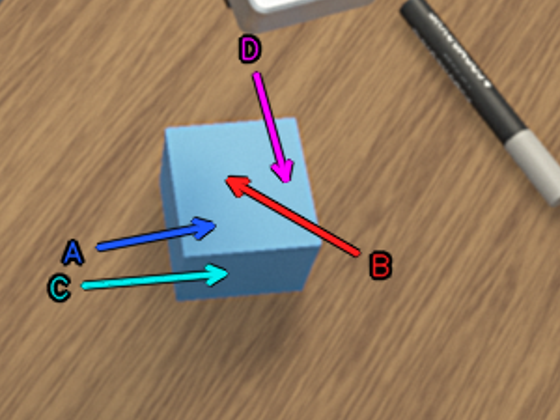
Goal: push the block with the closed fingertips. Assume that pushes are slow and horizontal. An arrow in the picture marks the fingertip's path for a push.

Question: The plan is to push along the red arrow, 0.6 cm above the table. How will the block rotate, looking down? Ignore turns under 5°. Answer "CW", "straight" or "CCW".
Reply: CCW

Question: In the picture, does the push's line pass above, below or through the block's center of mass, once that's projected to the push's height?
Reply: Above it

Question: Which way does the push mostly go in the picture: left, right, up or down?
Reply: left

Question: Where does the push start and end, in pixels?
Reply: From [356, 253] to [229, 180]
